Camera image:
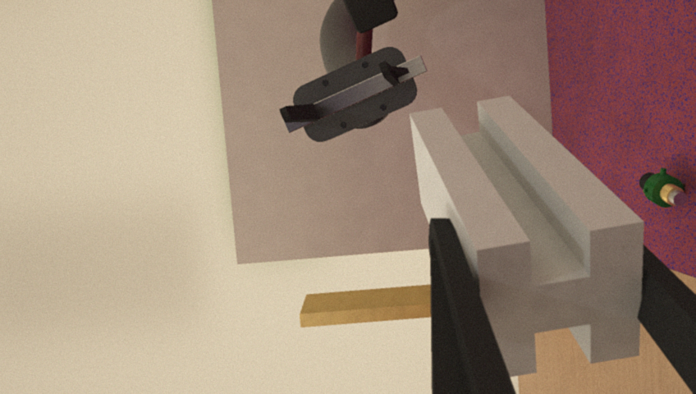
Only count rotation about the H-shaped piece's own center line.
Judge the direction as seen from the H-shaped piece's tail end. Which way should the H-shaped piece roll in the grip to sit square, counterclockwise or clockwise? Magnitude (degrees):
clockwise, 10°
